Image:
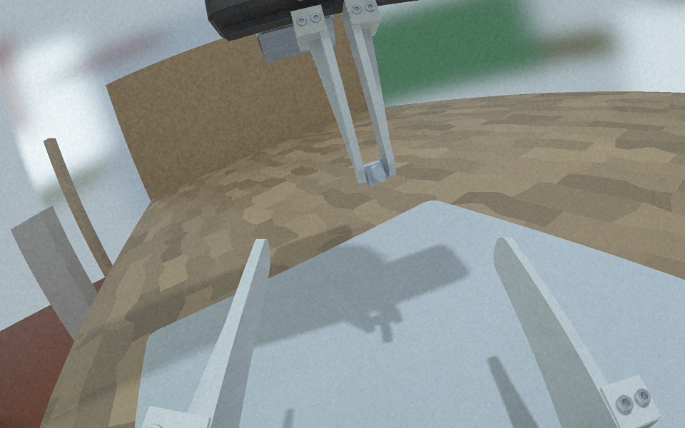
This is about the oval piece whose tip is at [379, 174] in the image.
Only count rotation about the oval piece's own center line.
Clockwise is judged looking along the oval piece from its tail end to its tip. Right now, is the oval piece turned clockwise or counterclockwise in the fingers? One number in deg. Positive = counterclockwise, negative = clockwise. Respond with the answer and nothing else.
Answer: -7
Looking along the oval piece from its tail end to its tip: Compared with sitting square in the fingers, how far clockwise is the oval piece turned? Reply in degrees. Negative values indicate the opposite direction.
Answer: 7
